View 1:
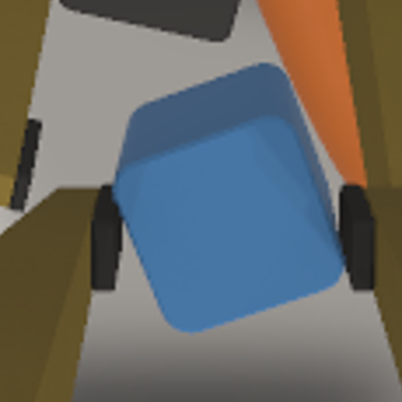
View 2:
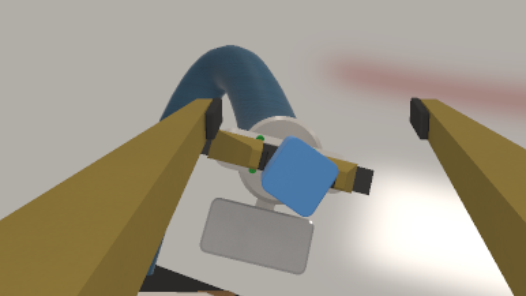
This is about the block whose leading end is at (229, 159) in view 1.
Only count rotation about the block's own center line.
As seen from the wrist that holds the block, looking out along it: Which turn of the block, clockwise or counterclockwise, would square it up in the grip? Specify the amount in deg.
21° clockwise
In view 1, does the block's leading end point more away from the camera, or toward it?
away
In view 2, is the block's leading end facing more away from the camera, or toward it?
toward
